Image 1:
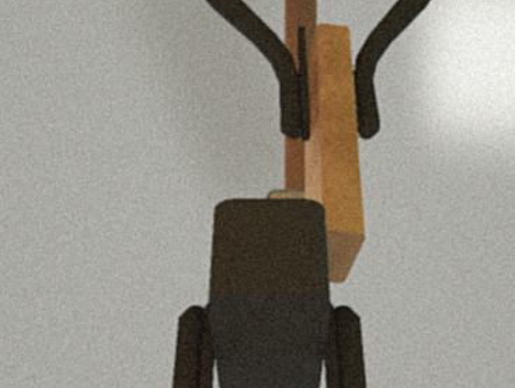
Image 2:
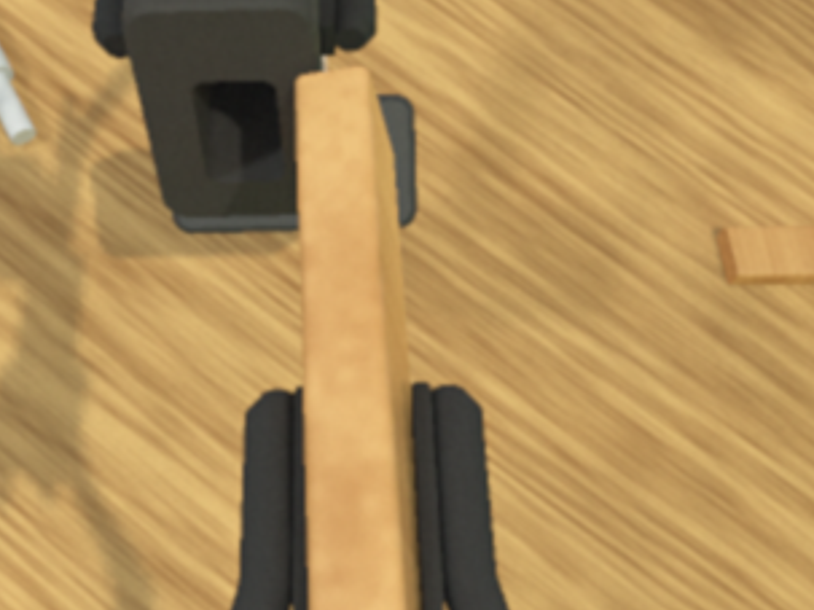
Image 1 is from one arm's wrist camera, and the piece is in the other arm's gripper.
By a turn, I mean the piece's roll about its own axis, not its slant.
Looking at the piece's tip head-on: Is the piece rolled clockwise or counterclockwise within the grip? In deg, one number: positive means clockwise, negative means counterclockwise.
+9.8

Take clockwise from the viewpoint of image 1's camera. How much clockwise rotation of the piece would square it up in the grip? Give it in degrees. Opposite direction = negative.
-9.8

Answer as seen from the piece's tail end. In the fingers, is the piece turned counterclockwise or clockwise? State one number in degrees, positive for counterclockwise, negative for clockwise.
+9.8
